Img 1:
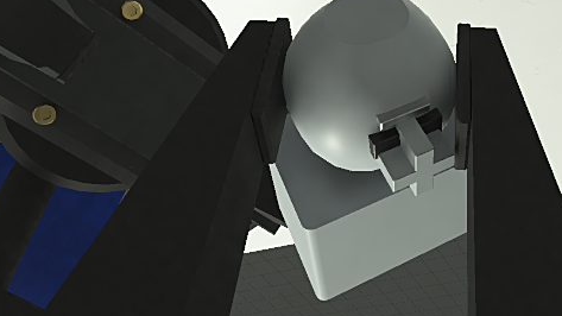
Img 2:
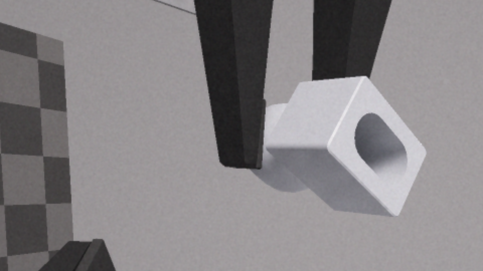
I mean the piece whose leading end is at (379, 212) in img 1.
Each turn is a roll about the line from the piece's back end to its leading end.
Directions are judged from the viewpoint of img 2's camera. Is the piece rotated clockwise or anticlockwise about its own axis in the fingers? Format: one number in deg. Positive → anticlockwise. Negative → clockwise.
-29.6
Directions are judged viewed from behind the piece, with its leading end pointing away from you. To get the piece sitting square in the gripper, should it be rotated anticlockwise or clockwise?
clockwise
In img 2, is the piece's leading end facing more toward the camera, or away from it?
toward
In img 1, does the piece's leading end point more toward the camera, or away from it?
away
